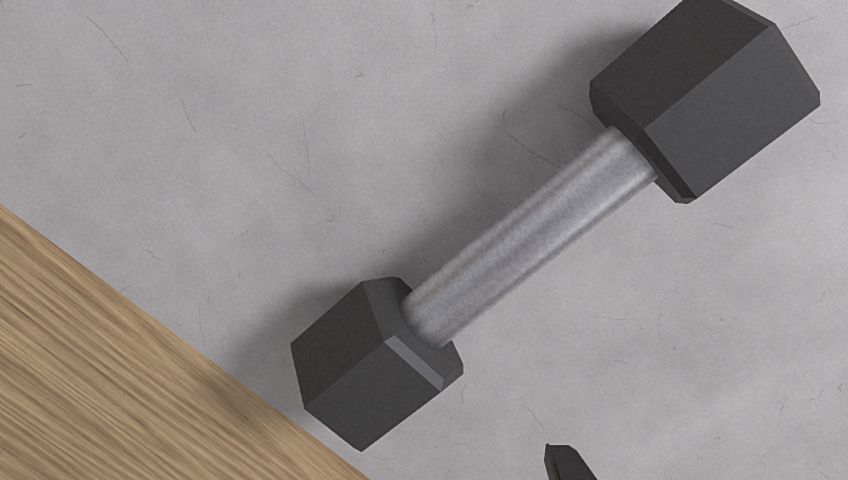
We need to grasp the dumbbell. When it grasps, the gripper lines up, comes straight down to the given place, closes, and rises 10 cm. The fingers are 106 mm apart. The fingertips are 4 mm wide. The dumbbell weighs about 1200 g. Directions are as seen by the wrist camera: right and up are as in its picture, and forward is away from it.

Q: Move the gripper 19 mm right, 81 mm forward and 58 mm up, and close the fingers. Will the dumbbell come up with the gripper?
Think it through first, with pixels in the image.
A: Open fingertips: (236, 185) and (547, 190)
Their height above the table: 29 mm
Way in: a finger hits the dumbbell at (562, 199).
Answer: No.

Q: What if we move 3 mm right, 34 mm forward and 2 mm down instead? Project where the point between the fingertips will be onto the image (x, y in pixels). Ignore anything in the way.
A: (319, 407)

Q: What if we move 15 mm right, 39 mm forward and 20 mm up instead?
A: (369, 315)

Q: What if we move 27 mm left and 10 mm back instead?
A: (101, 468)

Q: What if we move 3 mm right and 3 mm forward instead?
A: (290, 442)

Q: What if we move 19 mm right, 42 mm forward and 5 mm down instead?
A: (383, 408)
